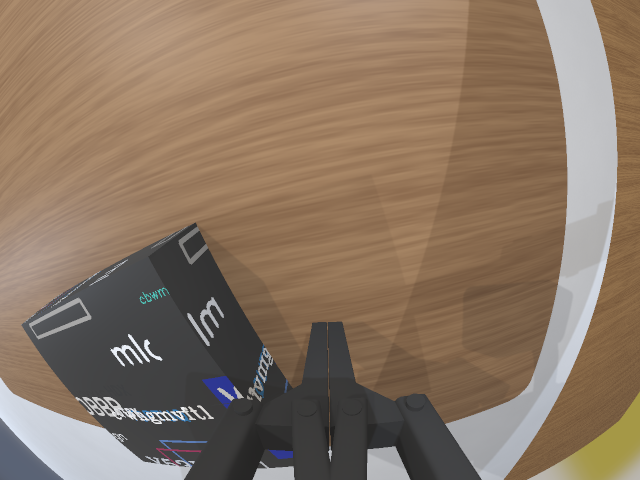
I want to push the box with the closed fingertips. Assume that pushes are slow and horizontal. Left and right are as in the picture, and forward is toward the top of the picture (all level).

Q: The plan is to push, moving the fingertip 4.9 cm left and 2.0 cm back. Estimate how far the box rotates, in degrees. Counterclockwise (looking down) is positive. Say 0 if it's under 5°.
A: 0

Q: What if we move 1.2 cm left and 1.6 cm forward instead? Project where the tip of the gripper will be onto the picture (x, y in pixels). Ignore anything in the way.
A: (291, 298)

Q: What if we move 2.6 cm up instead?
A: (328, 392)

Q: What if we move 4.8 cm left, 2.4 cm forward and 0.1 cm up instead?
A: (185, 275)

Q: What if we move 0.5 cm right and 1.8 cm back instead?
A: (340, 371)
